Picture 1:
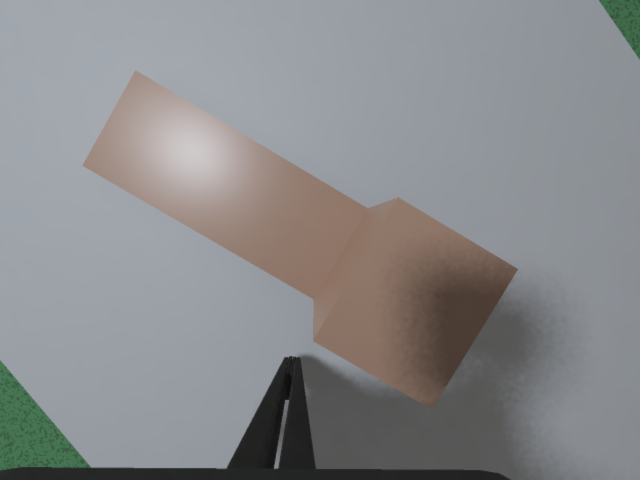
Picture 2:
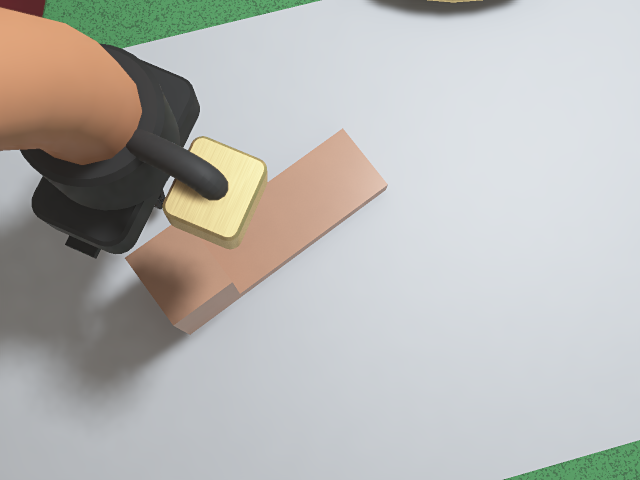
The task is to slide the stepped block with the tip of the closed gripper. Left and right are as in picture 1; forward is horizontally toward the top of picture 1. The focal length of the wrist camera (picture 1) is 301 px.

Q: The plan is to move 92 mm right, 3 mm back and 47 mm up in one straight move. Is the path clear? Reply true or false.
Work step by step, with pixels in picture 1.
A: Path of the gripper's tip: (292, 368) to (551, 437)
Height above the table: 12 mm to 59 mm
Nothing is in the way.
Answer: true

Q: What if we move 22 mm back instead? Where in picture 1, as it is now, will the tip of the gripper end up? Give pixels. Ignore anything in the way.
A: (292, 412)
